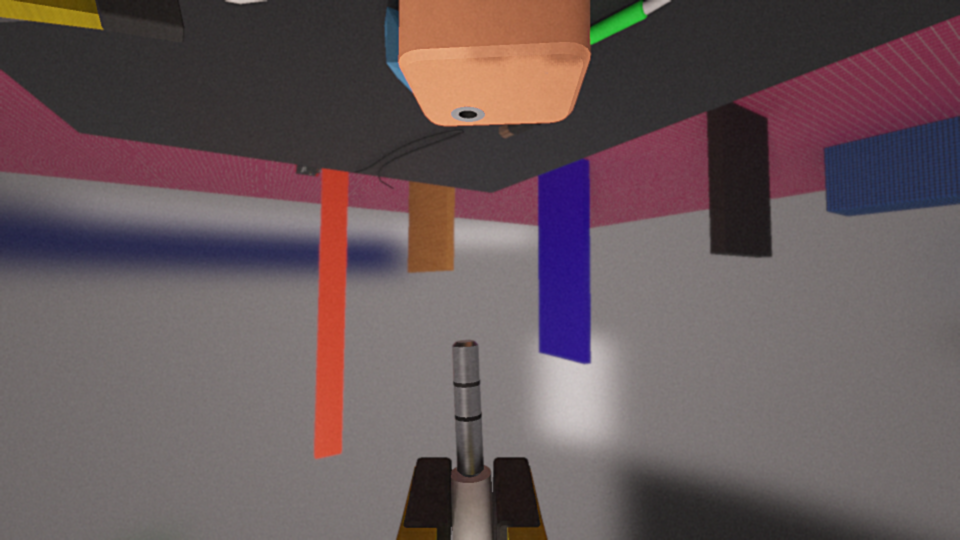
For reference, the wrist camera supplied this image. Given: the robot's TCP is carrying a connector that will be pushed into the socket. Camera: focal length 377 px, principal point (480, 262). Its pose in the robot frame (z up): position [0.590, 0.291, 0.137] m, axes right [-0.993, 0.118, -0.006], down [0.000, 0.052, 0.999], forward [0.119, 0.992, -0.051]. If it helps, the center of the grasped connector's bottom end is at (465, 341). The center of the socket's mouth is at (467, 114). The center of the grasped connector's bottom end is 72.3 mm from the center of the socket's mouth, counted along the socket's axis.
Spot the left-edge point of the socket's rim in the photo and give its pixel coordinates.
(458, 114)

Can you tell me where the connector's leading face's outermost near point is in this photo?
(465, 342)

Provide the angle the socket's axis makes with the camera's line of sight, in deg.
66°

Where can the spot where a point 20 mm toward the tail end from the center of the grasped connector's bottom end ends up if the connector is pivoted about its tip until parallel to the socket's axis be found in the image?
(464, 427)

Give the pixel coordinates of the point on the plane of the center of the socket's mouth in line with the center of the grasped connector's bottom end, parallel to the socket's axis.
(467, 44)

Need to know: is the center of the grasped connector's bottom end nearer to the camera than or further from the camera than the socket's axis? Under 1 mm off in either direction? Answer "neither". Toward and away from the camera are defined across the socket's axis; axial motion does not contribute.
Nearer

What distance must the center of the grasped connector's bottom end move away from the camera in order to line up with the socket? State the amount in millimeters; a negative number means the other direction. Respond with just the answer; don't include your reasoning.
39

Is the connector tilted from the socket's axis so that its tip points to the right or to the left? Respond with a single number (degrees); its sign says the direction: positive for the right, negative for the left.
-3

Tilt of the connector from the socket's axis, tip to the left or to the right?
Left

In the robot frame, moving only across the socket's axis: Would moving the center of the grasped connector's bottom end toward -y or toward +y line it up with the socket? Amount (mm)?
+y, 38 mm

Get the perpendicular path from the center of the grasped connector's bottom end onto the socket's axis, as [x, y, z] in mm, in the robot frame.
[5.8, 38.4, 0.0]

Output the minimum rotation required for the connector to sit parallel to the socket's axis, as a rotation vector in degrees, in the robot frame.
[-1, 3, 0]
